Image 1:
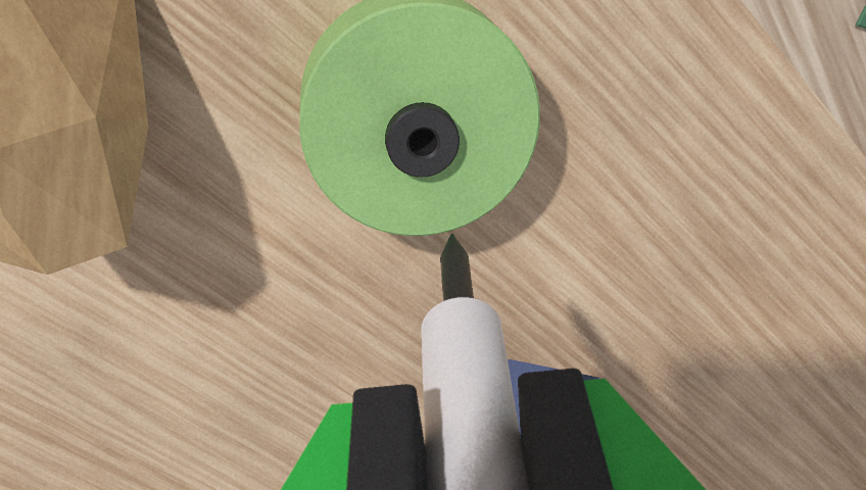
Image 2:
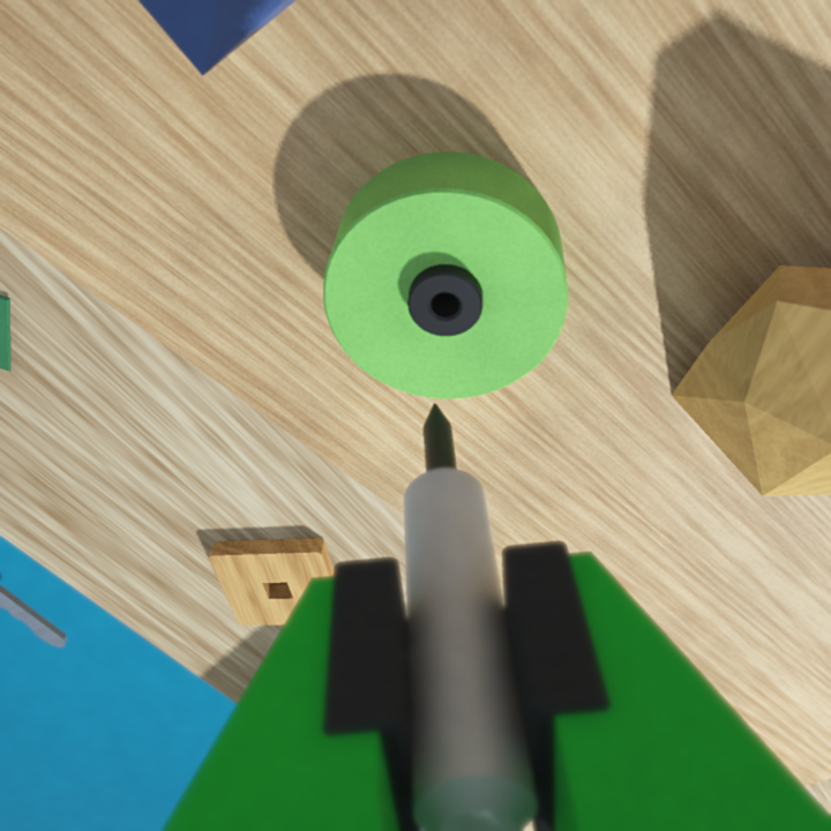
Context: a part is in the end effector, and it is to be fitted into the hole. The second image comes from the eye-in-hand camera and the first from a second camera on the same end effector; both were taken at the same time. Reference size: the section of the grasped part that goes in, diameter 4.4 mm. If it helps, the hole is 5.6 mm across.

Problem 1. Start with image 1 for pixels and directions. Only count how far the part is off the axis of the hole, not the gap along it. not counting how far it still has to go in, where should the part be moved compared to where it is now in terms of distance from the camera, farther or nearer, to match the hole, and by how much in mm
nearer, 3.3 mm

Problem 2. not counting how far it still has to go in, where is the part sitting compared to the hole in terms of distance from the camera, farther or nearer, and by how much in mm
farther, 3.3 mm

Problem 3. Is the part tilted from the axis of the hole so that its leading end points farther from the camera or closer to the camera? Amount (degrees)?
Closer, 4°

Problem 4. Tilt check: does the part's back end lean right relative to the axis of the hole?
No

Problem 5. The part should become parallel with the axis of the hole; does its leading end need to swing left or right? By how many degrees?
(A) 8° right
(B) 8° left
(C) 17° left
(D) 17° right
B
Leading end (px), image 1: [452, 235]
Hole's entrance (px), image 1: [423, 143]
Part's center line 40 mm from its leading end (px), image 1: [470, 422]
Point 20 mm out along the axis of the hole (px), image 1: [438, 182]
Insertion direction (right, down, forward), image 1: [-0.14, -0.45, 0.88]
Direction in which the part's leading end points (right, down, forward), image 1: [-0.03, -0.55, 0.83]
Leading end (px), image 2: [434, 404]
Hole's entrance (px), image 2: [444, 306]
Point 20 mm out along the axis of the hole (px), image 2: [439, 369]
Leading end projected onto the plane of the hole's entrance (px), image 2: [444, 290]
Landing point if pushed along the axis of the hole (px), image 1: [424, 160]
